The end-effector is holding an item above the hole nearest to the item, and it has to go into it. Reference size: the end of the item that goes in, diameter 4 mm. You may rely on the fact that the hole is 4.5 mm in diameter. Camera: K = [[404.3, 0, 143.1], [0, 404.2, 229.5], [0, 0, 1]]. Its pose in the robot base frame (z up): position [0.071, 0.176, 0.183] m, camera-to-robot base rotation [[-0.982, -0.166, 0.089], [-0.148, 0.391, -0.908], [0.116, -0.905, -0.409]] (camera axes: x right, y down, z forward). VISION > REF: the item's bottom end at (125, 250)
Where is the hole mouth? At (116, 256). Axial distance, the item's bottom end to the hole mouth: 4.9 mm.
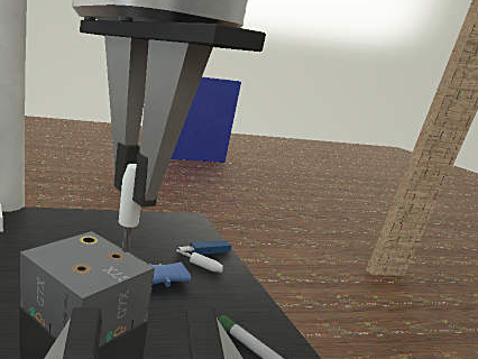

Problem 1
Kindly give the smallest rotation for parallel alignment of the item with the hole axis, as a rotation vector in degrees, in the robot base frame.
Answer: [6, 1, 0]
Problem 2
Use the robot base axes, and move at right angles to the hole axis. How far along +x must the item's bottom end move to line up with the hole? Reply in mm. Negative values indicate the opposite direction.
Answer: 5.0
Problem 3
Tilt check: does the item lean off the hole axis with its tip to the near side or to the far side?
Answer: far side
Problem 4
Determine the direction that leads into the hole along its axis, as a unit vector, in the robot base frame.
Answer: [0.00, 0.00, -1.00]
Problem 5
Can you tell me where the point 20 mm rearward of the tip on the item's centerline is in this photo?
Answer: (129, 218)
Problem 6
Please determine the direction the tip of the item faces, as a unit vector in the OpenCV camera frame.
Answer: [-0.11, 0.85, 0.51]
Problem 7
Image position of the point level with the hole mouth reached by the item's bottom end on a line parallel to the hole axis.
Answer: (124, 258)
